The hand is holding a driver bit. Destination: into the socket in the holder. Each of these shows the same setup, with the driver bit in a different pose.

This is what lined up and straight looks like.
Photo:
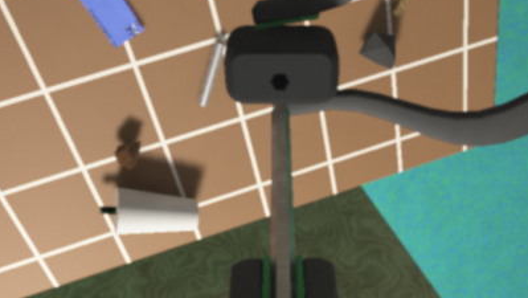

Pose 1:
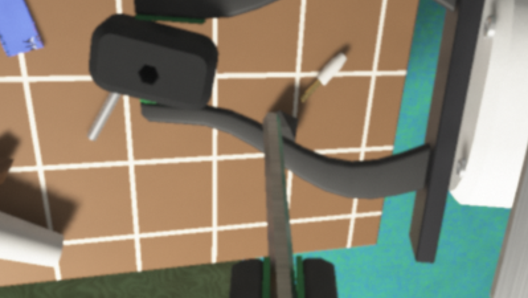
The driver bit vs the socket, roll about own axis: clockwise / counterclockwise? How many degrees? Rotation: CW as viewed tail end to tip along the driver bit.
counterclockwise, 12 degrees

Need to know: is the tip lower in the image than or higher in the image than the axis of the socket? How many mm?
lower, 9.9 mm
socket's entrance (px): [148, 74]
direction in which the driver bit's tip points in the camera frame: [-0.07, -0.61, 0.79]
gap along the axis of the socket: 8.0 mm

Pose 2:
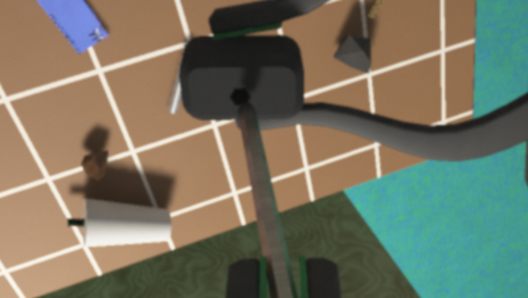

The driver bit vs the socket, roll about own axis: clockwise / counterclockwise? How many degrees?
counterclockwise, 1 degree

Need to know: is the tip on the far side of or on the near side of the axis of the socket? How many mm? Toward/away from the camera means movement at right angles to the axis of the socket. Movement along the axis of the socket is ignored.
far side, 1.6 mm

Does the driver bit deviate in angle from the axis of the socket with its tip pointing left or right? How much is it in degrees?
left, 5 degrees
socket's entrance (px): [240, 96]
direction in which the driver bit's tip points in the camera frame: [-0.16, -0.64, 0.75]
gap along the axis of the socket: 3.9 mm

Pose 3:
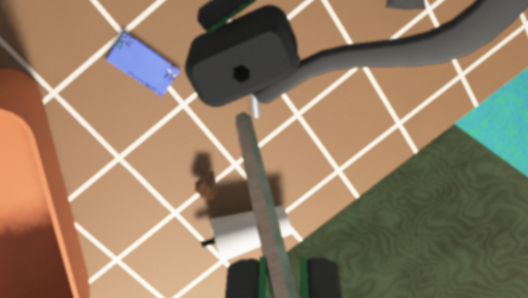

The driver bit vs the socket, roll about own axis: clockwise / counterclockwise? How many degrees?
0 degrees

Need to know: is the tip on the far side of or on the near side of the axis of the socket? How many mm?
far side, 1.6 mm

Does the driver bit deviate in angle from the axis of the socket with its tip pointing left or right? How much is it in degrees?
left, 7 degrees
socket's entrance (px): [241, 73]
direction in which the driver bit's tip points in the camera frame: [-0.17, -0.61, 0.77]
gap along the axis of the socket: 25.6 mm
